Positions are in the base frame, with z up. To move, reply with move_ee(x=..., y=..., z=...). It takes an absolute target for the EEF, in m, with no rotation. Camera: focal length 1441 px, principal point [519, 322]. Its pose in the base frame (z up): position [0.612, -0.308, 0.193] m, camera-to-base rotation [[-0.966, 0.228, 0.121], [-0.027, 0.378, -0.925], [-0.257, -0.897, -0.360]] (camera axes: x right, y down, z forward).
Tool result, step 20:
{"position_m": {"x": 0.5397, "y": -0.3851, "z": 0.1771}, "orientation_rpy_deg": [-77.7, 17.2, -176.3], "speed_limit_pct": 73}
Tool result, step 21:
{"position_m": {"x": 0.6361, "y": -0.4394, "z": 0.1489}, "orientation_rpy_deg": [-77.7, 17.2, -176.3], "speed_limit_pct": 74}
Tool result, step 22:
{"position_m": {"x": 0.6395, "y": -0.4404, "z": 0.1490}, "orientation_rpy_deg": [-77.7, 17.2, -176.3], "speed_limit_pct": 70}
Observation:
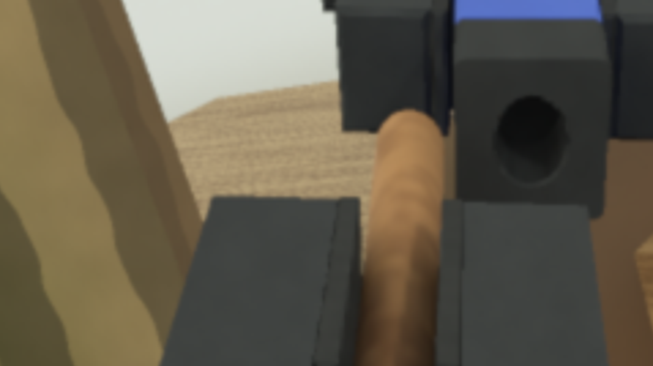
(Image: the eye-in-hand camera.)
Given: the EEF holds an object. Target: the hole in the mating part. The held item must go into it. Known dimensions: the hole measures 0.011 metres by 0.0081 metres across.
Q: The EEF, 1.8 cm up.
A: move_ee(x=0.6395, y=-0.4404, z=0.1670)

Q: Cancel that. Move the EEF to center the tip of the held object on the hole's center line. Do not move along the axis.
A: move_ee(x=0.6266, y=-0.4413, z=0.1446)
